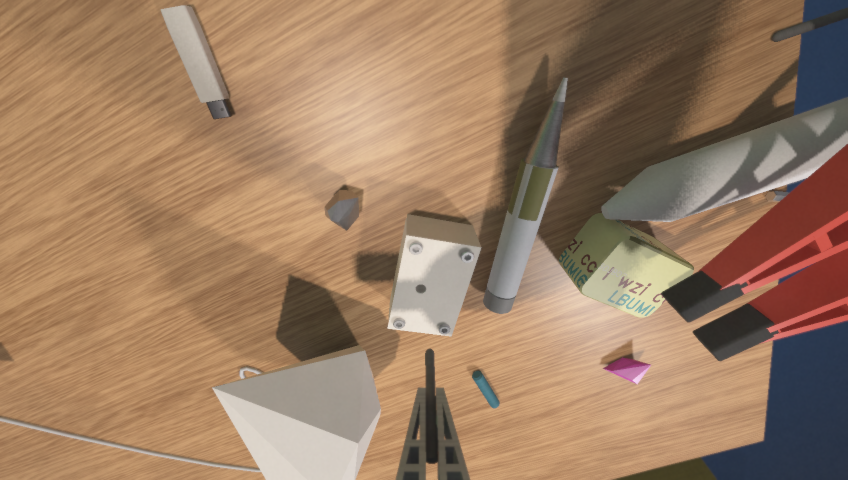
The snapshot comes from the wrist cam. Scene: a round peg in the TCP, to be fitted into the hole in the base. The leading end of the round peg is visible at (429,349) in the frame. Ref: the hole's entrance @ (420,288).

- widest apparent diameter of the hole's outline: 11 px
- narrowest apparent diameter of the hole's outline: 8 px
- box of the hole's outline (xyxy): [415, 284, 425, 293]
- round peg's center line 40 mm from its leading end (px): (431,443)
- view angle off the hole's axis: 38°
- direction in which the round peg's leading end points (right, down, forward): [0.00, -0.50, 0.87]
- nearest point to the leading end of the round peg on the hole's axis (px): (422,329)
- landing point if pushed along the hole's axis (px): (426,308)
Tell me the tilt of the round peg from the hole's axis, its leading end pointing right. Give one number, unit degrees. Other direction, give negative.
2
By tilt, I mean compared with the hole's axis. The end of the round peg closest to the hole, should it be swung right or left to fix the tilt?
It should be swung left.
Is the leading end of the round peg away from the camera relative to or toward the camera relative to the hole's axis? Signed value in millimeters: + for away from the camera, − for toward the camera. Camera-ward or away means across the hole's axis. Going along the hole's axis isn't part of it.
13
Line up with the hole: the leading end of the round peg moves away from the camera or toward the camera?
toward
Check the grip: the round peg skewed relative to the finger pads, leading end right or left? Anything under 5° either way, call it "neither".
neither
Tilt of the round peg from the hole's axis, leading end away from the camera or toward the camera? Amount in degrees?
toward, 1°
